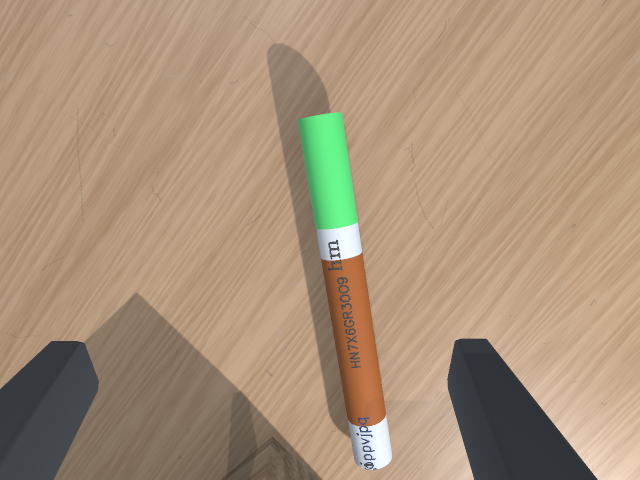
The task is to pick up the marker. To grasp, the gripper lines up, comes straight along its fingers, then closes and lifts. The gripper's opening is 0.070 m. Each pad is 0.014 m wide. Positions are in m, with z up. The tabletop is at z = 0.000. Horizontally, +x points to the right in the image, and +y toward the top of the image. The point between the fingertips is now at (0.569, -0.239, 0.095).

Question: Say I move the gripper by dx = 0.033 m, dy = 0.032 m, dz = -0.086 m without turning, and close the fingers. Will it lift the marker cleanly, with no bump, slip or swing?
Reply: Yes.

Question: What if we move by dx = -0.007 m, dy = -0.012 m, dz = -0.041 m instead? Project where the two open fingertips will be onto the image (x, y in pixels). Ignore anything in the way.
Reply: (140, 334) and (382, 332)

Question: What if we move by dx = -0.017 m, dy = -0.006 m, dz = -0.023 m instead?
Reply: (73, 340) and (356, 338)

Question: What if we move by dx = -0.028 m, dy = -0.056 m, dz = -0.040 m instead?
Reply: (82, 473) and (311, 472)

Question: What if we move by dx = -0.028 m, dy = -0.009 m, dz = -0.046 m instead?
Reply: (76, 320) and (311, 319)

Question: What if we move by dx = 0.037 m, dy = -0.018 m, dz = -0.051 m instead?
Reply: (297, 341) and (521, 339)

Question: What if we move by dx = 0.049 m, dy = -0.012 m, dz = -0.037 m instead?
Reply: (335, 342) and (587, 341)

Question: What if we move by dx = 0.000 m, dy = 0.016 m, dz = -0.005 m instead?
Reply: (97, 274) and (447, 272)

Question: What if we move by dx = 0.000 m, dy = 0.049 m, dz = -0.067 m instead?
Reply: (180, 121) and (400, 120)
